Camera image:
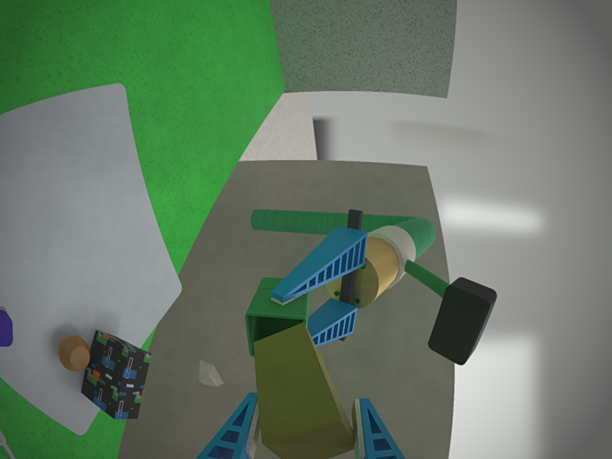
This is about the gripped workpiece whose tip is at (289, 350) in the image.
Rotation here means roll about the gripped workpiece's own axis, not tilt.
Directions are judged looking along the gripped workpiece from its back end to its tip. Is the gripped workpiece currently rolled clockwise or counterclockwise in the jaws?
counterclockwise
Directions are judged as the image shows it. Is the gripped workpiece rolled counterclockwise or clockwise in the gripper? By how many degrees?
counterclockwise, 23°
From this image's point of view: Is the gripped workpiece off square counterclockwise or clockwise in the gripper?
counterclockwise
